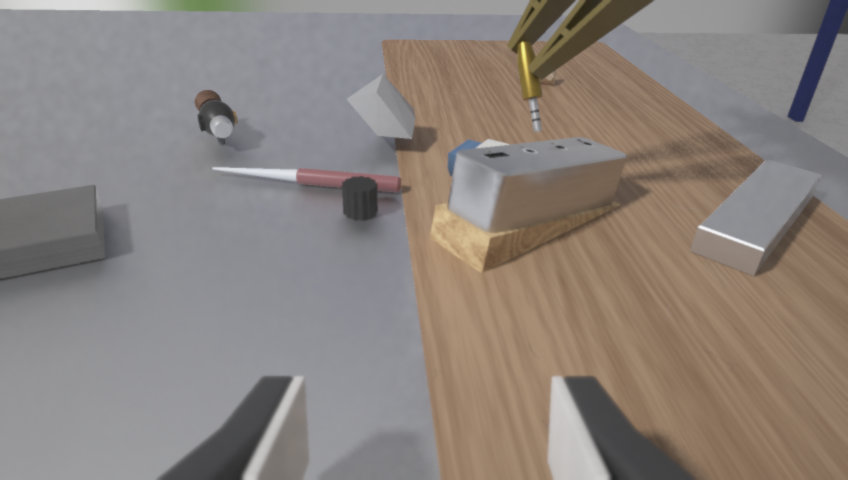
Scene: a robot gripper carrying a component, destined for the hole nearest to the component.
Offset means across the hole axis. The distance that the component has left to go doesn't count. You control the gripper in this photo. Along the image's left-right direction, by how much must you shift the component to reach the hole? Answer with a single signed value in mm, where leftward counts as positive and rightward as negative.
+1 mm
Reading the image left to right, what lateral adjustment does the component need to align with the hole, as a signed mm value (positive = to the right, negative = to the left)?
-1 mm
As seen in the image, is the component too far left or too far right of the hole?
Too far right
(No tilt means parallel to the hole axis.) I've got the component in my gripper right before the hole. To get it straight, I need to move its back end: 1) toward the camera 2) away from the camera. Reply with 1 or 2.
1
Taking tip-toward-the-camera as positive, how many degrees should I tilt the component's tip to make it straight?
-20 degrees
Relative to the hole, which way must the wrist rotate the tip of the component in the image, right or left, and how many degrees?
Left, 23 degrees
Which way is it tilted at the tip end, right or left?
right
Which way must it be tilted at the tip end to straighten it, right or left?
left
